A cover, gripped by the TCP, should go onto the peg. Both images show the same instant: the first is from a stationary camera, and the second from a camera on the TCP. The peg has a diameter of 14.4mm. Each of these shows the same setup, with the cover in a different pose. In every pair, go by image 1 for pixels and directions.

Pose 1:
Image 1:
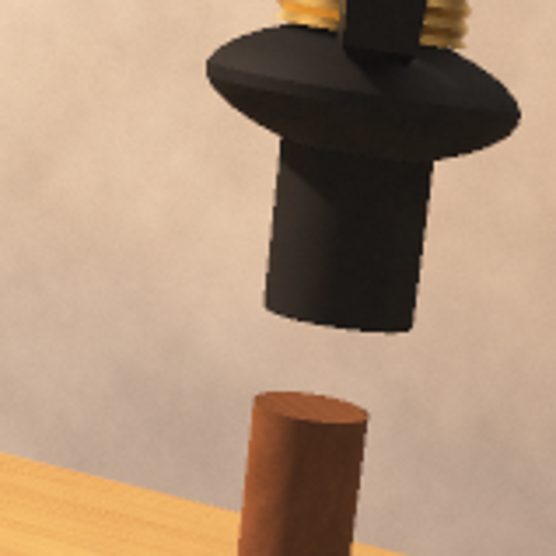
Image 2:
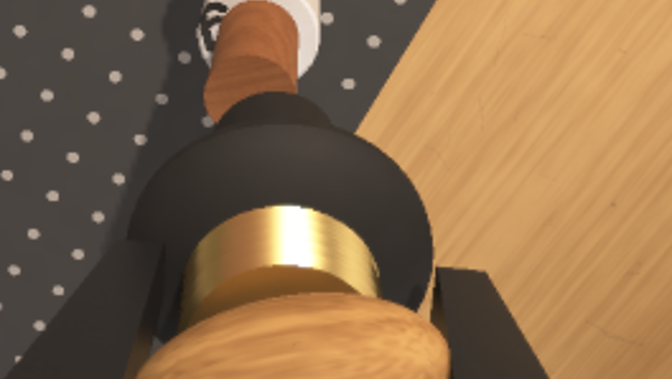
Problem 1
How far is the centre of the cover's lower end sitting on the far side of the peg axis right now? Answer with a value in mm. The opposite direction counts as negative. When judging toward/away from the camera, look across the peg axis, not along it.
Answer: +4.6
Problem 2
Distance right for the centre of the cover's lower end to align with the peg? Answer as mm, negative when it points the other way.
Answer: -2.0
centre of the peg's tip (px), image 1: (311, 406)
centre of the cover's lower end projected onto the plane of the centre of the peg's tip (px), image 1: (328, 400)

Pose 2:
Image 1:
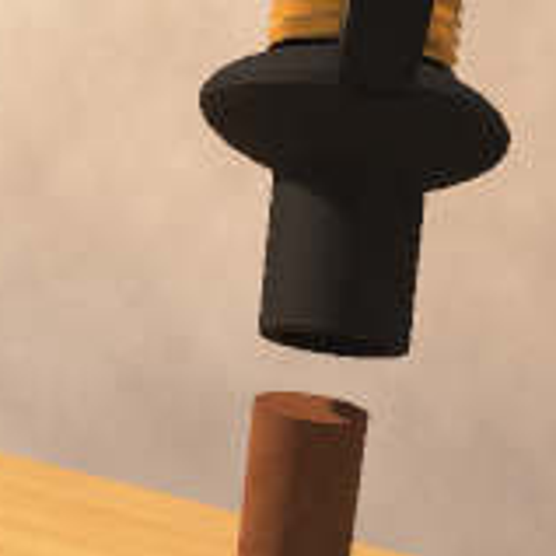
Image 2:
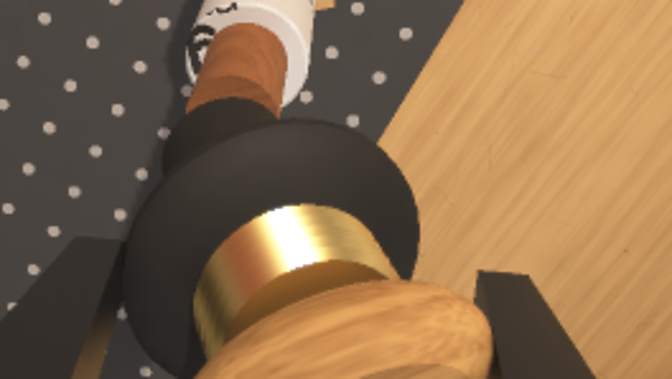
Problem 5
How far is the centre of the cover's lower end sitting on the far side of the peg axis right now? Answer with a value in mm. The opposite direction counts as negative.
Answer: +0.1
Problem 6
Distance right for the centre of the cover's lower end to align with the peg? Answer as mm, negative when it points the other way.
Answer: -1.8
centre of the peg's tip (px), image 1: (311, 406)
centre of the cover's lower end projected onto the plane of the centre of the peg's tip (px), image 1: (325, 408)

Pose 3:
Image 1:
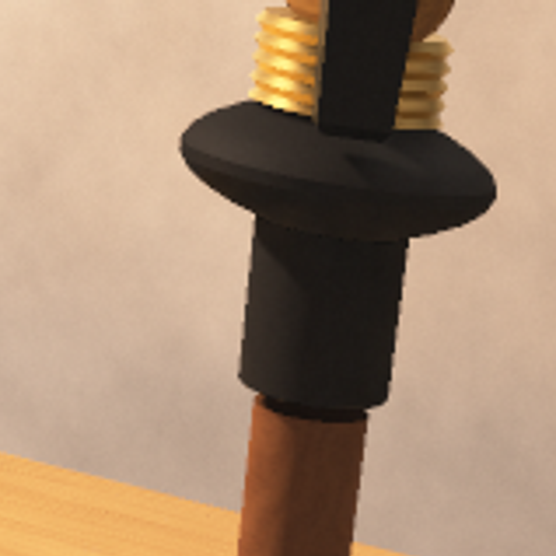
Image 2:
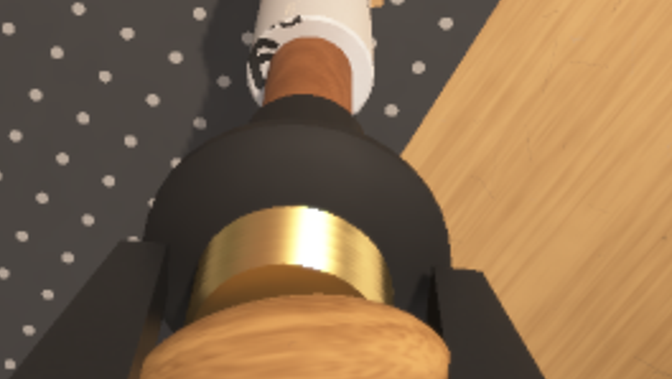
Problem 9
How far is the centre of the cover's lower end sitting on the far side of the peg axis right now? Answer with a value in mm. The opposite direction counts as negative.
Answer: 0.0
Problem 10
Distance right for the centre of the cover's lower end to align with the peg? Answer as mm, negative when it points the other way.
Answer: 0.0
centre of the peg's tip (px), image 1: (311, 406)
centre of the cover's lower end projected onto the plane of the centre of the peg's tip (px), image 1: (311, 406)

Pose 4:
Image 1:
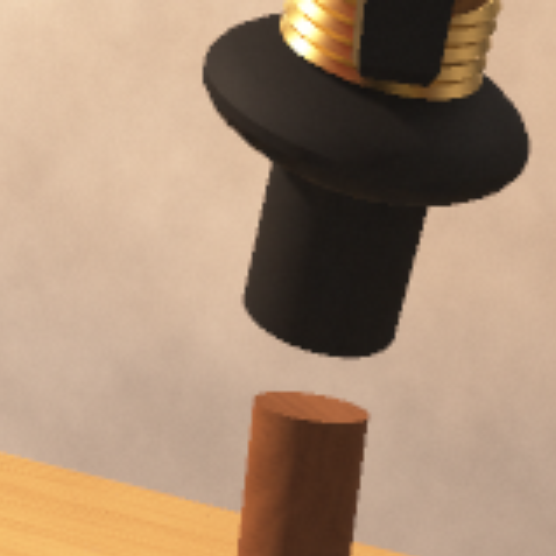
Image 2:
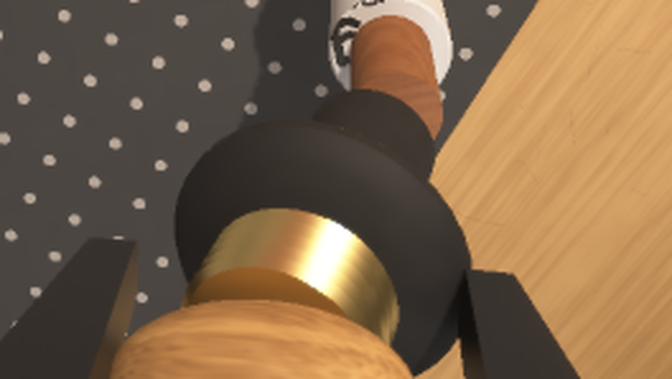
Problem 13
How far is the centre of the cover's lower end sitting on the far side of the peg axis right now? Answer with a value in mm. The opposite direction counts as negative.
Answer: -4.2
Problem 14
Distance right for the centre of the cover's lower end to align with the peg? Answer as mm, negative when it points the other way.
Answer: +0.4
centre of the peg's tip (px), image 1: (311, 406)
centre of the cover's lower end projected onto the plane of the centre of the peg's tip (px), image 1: (307, 414)
